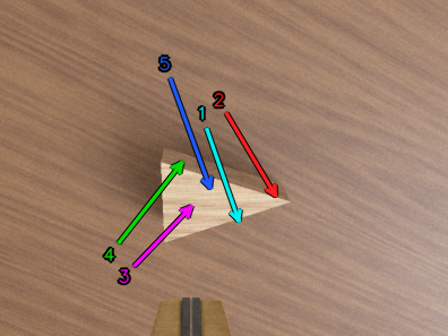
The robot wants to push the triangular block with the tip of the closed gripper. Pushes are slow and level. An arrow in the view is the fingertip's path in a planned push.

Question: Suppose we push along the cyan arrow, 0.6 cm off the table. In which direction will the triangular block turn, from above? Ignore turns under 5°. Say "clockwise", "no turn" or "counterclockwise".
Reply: clockwise
